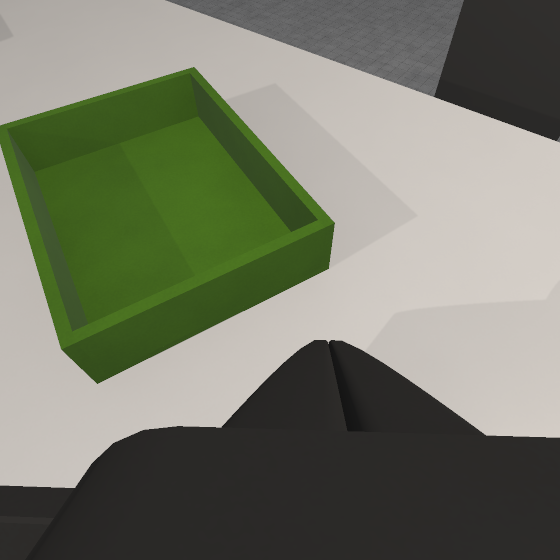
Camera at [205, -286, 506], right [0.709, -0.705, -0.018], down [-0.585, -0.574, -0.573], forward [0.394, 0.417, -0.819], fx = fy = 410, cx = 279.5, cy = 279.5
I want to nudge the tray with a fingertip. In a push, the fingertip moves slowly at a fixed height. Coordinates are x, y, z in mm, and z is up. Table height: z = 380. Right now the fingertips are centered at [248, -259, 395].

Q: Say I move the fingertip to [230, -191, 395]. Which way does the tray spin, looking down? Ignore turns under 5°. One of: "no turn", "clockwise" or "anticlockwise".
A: clockwise
